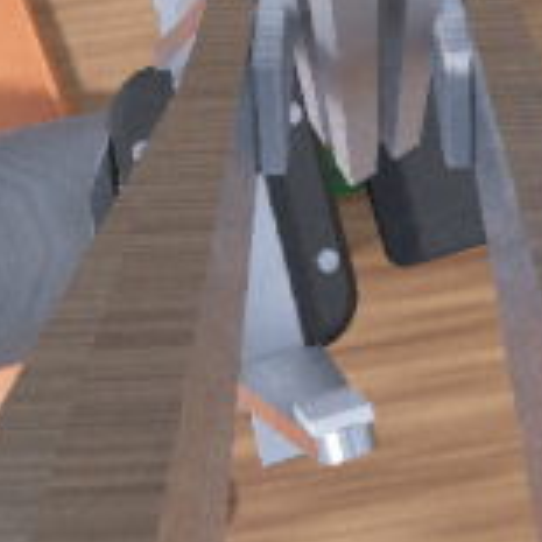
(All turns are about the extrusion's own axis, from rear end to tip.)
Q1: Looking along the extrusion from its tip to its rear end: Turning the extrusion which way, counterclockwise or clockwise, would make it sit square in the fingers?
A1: Counterclockwise
